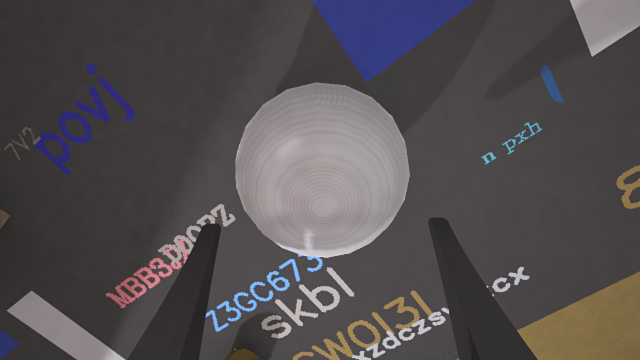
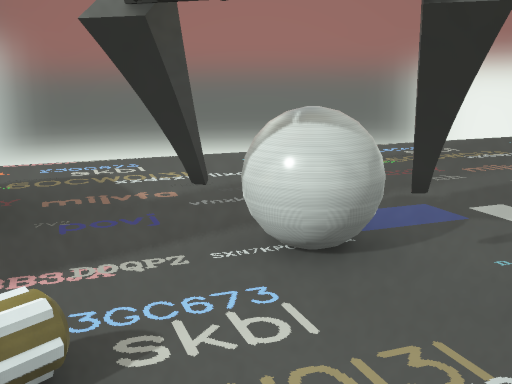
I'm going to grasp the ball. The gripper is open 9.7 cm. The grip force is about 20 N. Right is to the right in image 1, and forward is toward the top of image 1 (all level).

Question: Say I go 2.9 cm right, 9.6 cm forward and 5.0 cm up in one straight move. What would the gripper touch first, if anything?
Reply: Nothing
